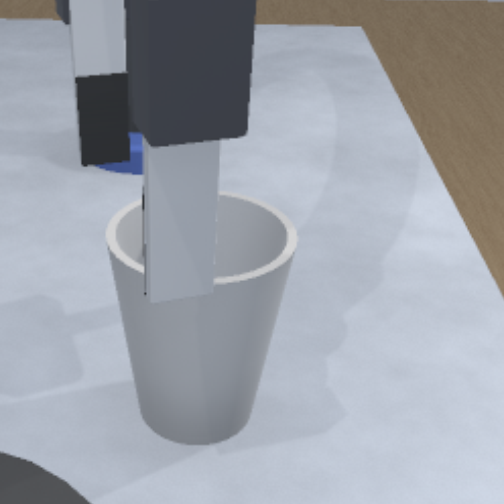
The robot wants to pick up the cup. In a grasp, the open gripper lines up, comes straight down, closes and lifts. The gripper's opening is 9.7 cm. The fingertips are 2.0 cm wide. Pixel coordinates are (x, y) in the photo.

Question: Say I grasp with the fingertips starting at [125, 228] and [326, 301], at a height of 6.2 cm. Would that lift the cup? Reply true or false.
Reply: true
